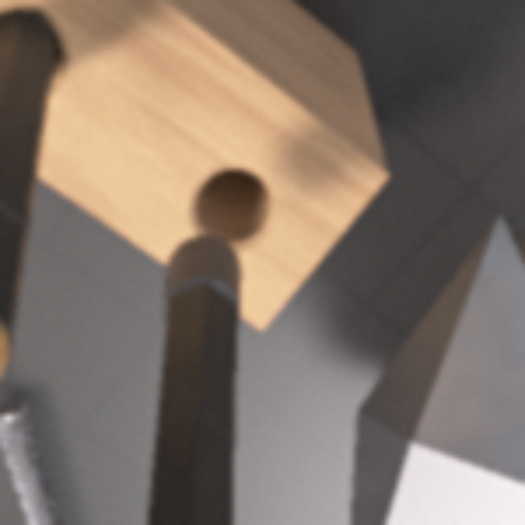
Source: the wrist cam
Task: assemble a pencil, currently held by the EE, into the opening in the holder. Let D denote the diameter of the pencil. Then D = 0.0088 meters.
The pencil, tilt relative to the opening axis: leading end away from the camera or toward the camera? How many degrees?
away, 1°

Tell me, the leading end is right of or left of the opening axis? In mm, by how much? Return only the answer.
left, 4 mm

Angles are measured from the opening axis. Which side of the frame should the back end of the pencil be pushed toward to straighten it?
Right

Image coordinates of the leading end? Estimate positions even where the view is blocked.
x=204, y=268

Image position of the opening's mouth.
x=233, y=209

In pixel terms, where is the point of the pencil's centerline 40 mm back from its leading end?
x=193, y=449

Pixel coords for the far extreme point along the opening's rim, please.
x=235, y=246

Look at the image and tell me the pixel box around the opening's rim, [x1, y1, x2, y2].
[194, 170, 271, 246]

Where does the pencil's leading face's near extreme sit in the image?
x=202, y=239

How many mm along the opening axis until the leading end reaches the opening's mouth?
16 mm

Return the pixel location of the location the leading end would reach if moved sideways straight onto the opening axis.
x=237, y=266
